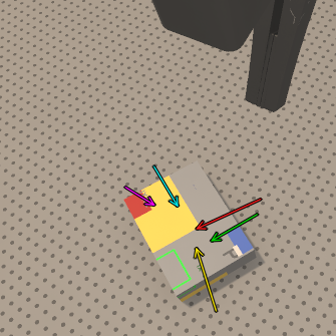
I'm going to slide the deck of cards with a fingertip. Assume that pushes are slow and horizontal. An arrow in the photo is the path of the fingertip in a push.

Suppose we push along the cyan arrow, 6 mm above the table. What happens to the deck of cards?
It slides along with almost no turn.

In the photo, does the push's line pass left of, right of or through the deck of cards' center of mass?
Through it

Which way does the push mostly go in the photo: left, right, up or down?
down

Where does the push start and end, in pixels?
From [154, 166] to [177, 205]
